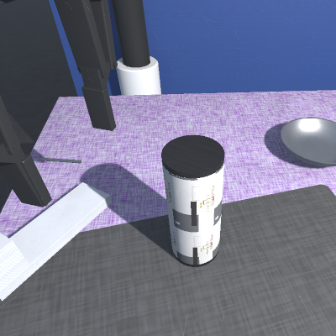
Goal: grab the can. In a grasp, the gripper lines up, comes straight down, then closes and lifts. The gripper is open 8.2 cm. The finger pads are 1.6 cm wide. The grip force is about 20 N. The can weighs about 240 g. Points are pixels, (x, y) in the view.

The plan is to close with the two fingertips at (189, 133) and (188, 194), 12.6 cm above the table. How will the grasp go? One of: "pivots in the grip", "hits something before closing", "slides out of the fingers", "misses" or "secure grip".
secure grip
